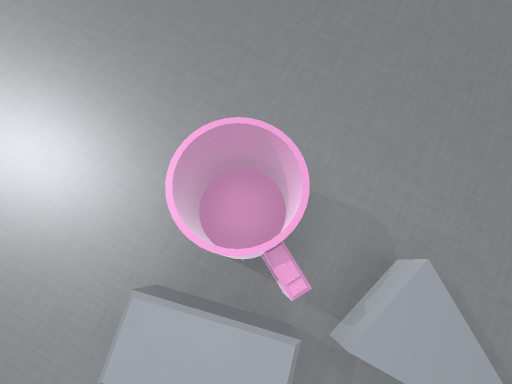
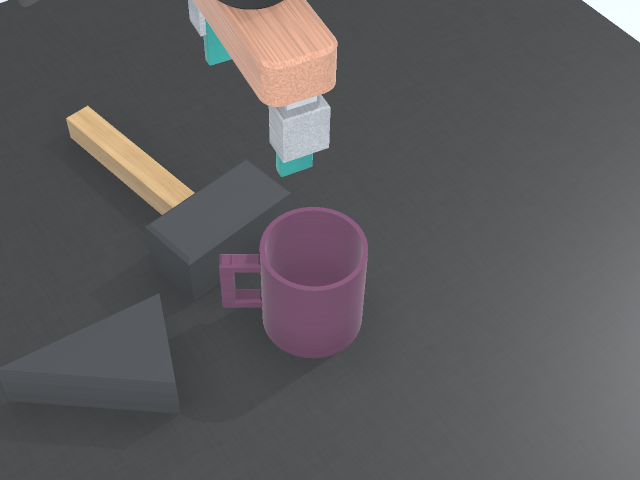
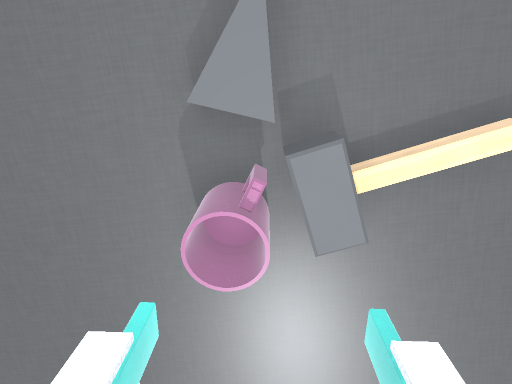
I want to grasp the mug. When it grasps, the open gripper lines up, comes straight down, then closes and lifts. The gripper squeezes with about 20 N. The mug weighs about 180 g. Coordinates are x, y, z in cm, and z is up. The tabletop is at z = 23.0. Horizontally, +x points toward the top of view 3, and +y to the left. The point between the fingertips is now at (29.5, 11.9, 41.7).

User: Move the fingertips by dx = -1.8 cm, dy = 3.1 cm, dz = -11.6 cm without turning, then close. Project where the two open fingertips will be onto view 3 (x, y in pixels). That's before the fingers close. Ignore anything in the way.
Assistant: (166, 239) and (284, 242)

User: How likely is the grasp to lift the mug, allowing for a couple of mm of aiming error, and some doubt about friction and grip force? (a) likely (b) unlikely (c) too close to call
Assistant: a
